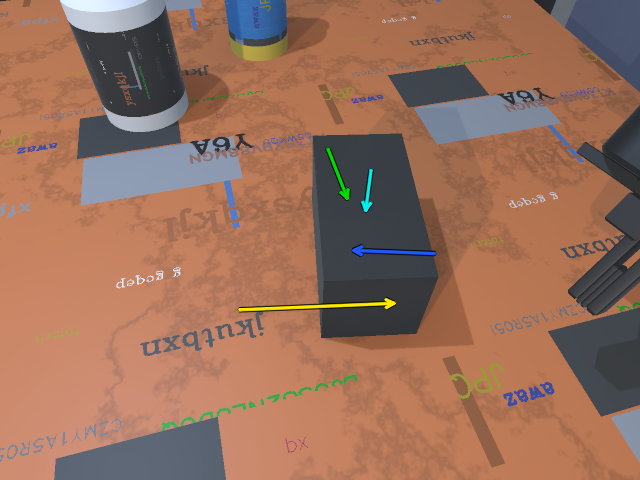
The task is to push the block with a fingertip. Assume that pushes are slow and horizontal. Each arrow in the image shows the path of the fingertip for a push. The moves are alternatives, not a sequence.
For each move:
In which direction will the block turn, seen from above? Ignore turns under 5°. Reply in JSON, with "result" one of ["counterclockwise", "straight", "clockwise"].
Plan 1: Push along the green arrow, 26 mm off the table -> {"result": "straight"}
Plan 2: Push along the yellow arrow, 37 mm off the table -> {"result": "counterclockwise"}
